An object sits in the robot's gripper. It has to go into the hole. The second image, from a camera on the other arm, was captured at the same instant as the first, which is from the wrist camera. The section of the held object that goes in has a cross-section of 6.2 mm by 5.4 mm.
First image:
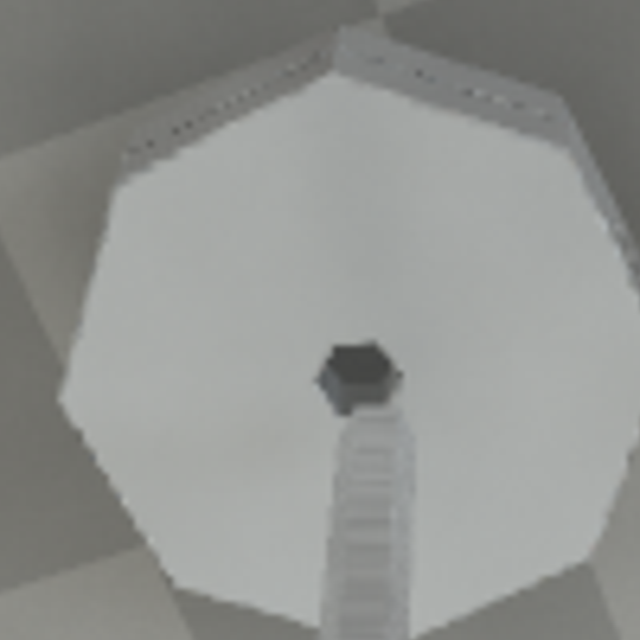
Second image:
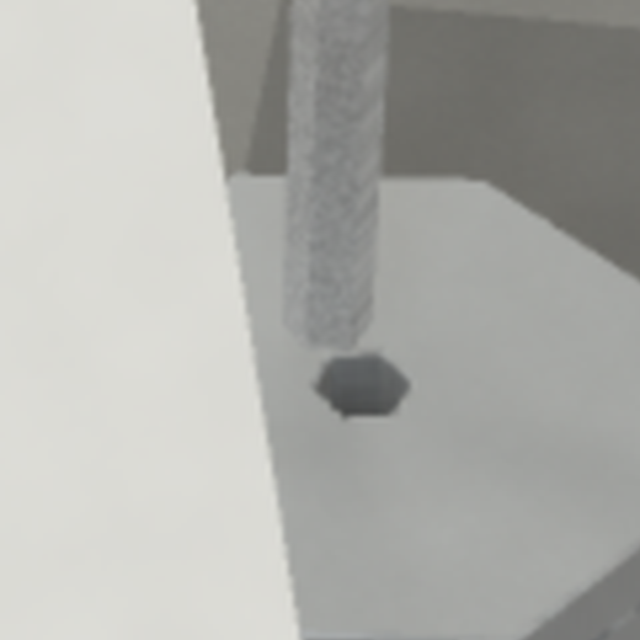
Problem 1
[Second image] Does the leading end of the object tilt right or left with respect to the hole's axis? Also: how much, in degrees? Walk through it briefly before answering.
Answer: Leading end at (326, 326)
20 mm back along its center line: (336, 103)
If it were straight, that would be at (336, 103)
The difference has a component of 0.0 px right
At about 15.36 px/mm, that's 0.0 / 15.36 = 0.0 mm
Its tail end leans asin(0.0 / 20) = 0° that way
Final answer: 0 degrees
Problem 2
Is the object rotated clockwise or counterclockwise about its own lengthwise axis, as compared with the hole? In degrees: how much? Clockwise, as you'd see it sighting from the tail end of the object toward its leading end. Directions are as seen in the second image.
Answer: 6 degrees clockwise
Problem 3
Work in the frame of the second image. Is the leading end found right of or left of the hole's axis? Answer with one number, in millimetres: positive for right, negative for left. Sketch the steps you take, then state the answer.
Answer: Leading end at (326, 326), hole at (362, 382)
Gap along the axis ≈ 5.8 mm
Pushed straight in, it lands at (324, 386)
Its miss has a component of 38.6 px left
Scale that way ≈ 14.17 px/mm
Offset = 38.6 / 14.17 = 2.7 mm
Final answer: -2.7
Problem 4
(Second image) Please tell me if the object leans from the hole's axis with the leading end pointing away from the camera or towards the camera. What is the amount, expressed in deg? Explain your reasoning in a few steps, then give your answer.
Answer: If it were straight, the object would be seen about 47° from end-on
It's seen about 47° from end-on
Its tail end leans 47 - 47 = 0°
Final answer: 0 degrees
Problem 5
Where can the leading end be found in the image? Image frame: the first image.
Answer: (377, 435)
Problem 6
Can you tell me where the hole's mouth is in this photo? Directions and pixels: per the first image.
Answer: (358, 380)
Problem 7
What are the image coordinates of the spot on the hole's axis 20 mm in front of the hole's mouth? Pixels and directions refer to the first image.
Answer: (348, 485)
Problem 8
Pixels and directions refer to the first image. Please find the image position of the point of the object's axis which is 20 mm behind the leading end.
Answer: (369, 546)
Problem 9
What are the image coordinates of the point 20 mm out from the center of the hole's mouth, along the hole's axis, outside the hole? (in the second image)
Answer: (374, 167)
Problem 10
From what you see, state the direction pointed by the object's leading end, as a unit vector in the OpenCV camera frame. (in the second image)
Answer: [0.01, 0.78, 0.63]
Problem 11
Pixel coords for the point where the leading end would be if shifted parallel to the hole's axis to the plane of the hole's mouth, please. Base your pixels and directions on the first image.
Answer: (379, 406)
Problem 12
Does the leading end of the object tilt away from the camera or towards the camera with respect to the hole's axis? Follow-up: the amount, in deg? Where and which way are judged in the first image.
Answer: 0 degrees
